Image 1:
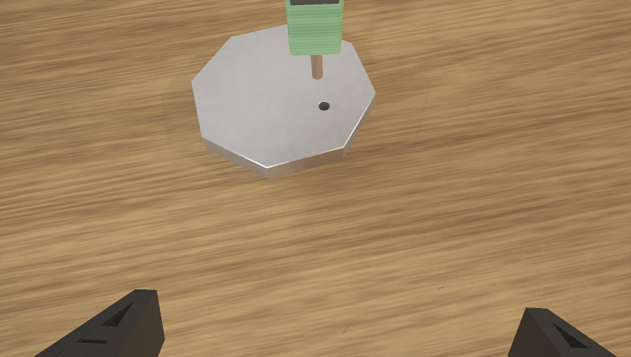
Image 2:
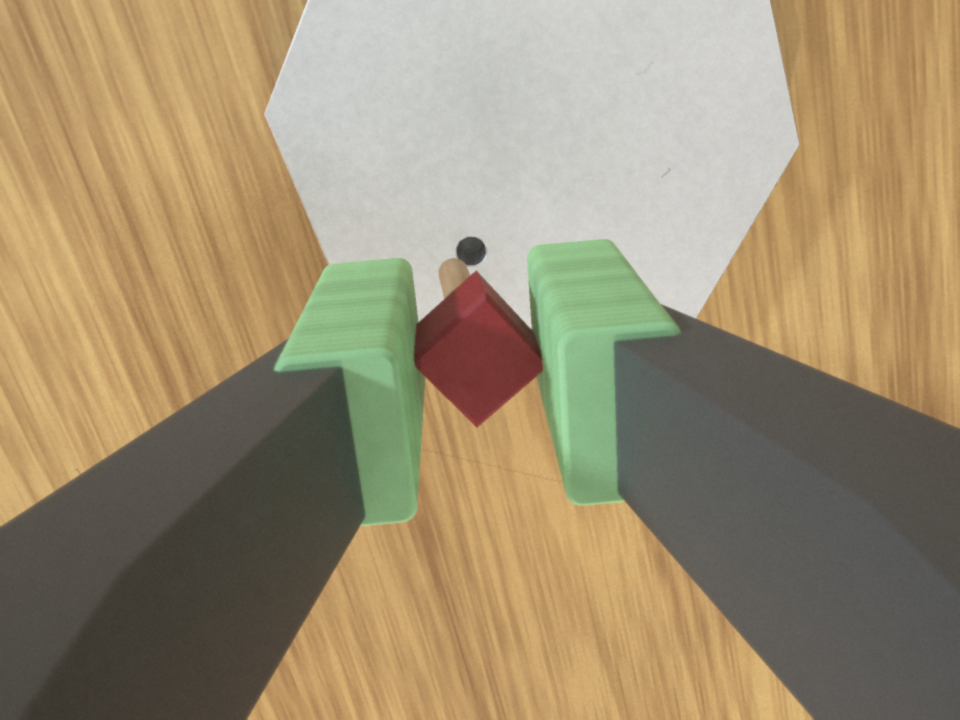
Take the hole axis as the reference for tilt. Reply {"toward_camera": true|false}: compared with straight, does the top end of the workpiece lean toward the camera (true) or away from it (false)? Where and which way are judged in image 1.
{"toward_camera": false}
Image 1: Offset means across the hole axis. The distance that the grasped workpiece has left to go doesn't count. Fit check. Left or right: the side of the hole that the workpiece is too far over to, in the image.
Left
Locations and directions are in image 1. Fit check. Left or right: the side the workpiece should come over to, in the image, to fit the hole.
Right
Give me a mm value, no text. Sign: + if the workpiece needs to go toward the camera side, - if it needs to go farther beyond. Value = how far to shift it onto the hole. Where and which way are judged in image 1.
-3
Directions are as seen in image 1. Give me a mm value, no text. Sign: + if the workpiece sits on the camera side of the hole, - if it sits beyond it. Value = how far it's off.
3
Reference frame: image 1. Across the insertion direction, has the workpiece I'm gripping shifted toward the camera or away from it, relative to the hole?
It has shifted toward the camera.
